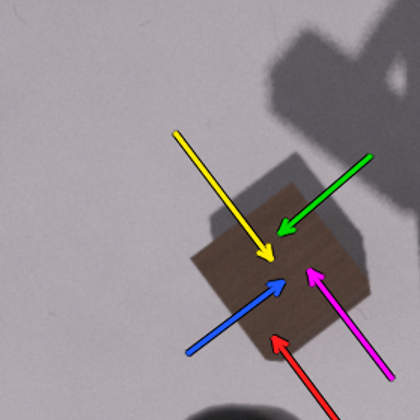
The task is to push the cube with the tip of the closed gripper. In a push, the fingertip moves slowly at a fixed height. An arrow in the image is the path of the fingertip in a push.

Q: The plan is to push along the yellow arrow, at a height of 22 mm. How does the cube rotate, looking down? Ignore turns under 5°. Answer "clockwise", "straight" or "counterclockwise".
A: straight
